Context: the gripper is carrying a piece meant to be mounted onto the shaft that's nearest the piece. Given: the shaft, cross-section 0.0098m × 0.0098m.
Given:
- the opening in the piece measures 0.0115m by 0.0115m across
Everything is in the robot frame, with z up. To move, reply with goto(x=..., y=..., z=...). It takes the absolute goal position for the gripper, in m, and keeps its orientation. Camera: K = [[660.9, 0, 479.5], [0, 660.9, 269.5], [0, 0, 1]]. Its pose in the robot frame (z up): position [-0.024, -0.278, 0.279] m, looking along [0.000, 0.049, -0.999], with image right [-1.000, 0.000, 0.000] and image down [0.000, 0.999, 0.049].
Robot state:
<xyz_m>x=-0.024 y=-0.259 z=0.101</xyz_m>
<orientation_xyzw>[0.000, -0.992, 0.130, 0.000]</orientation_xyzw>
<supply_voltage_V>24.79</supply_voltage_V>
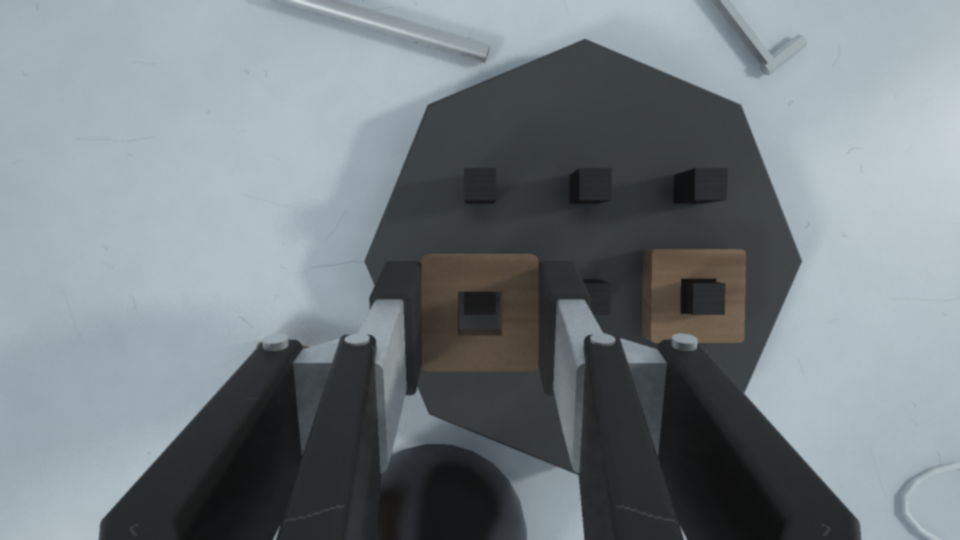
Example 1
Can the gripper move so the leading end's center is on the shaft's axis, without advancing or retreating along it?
goto(x=-0.024, y=-0.260, z=0.101)
